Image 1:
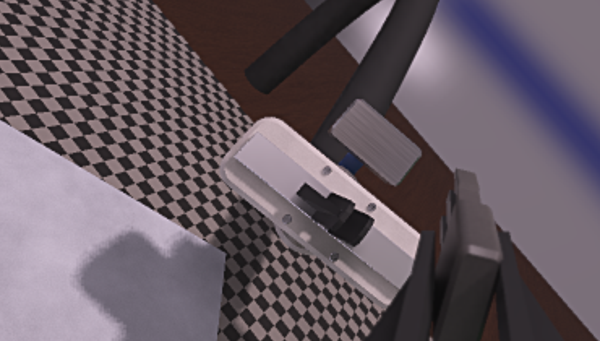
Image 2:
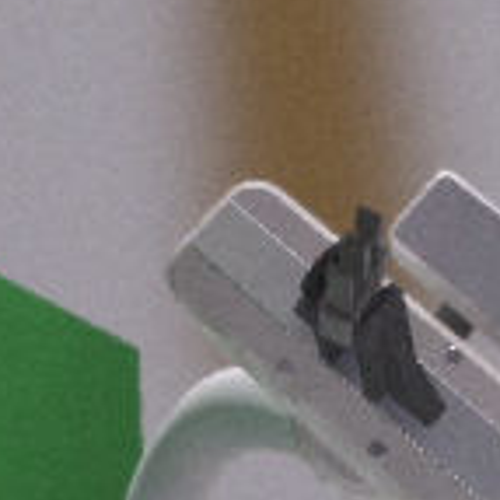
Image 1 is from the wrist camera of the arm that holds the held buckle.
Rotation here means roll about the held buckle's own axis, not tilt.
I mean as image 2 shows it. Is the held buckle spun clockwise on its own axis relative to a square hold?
No
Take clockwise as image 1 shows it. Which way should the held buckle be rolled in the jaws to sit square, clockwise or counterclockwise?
Counterclockwise
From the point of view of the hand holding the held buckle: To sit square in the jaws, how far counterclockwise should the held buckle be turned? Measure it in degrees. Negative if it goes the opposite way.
16
